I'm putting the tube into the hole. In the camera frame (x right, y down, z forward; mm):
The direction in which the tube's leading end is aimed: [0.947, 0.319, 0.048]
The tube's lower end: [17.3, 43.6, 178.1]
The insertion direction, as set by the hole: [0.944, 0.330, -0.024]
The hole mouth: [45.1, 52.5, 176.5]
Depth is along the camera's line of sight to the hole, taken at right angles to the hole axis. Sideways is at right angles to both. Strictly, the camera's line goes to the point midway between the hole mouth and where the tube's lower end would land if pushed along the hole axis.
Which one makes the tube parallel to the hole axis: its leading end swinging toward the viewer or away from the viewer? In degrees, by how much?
Toward, 4 degrees

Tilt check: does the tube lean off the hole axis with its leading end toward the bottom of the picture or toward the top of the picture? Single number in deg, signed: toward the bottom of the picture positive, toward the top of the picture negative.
-1

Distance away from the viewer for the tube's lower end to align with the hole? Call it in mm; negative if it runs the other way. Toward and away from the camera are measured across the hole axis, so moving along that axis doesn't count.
-1
